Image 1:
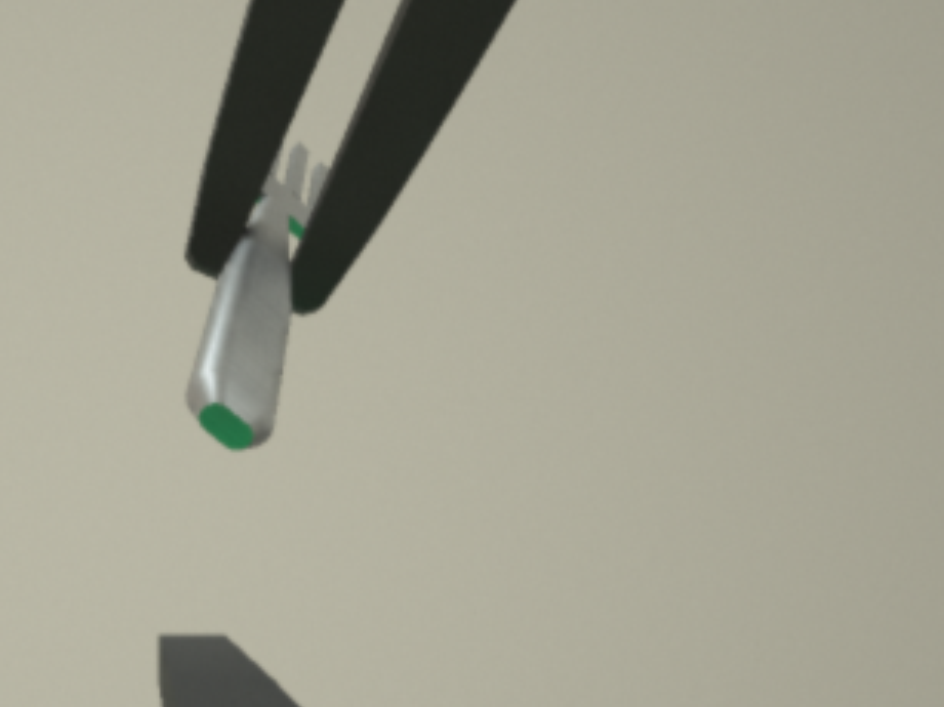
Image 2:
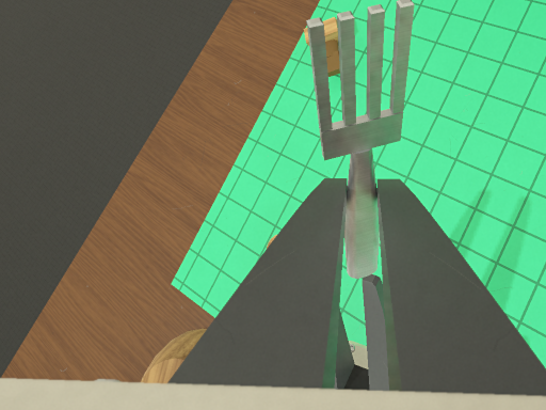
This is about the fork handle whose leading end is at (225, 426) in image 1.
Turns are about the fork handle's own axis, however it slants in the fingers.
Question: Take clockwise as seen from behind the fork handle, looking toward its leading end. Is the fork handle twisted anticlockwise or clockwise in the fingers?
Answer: Anticlockwise
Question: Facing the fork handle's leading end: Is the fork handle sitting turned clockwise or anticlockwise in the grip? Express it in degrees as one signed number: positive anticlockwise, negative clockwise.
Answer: -18
